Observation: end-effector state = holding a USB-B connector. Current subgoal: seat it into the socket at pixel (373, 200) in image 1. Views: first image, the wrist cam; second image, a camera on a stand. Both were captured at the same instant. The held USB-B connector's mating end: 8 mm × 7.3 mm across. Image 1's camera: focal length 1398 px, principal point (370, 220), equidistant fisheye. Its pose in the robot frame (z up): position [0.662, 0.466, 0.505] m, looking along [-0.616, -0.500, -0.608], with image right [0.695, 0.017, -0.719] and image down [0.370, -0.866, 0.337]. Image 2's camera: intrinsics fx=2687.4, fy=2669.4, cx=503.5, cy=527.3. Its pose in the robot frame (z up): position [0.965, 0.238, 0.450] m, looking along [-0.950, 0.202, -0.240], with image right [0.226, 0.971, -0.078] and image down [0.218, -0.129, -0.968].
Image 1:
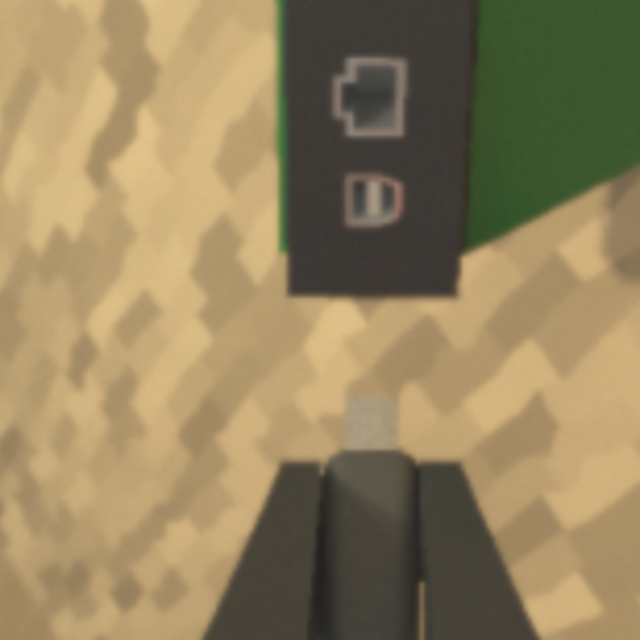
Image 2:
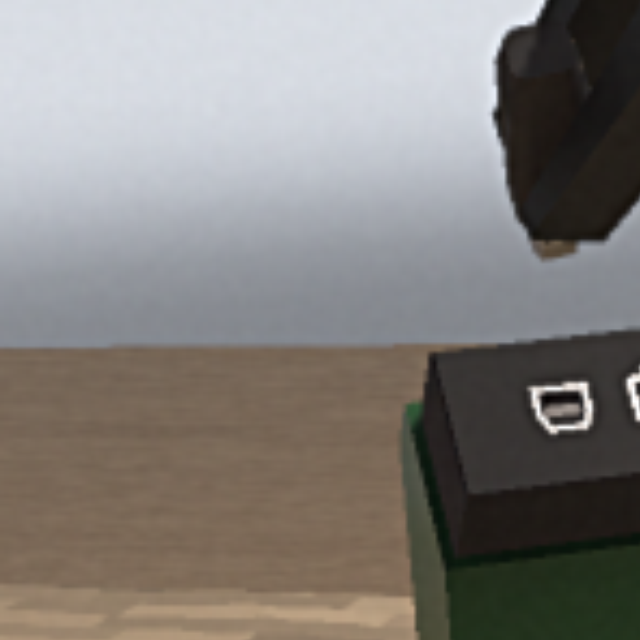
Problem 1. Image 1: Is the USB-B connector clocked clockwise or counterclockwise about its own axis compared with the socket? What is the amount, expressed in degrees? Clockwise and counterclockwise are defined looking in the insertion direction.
1.0° counterclockwise
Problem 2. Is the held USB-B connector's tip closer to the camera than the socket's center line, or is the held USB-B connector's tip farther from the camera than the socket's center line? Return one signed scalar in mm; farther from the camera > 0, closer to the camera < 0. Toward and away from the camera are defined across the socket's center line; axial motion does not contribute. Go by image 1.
8.0
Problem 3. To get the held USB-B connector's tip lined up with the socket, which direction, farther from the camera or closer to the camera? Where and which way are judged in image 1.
Closer
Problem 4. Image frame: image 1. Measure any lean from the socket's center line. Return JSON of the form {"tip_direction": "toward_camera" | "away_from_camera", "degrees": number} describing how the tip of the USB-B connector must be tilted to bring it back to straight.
{"tip_direction": "away_from_camera", "degrees": 10.0}
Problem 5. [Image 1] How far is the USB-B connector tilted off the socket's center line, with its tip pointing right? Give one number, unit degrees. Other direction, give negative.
0.8
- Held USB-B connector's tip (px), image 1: (373, 414)
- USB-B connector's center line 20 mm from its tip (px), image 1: (371, 521)
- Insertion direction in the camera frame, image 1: [0.00, -0.50, 0.87]
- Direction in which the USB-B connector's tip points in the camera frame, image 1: [0.01, -0.64, 0.77]
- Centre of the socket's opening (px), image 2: (563, 407)
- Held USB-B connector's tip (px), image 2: (554, 240)
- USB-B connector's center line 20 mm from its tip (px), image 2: (548, 164)
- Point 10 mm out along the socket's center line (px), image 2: (570, 376)
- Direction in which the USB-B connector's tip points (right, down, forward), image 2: [0.06, 0.50, 0.87]
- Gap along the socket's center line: 50.4 mm
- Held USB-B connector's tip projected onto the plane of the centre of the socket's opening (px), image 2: (519, 413)
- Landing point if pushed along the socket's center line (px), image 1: (372, 239)
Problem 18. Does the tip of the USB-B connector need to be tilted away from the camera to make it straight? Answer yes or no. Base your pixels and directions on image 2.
no
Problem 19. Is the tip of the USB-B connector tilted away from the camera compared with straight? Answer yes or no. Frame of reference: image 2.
yes
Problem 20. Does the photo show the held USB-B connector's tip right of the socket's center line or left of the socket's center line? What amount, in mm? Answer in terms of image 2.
7.4 mm left
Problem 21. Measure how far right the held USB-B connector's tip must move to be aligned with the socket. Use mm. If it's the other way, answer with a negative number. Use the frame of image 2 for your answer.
7.4
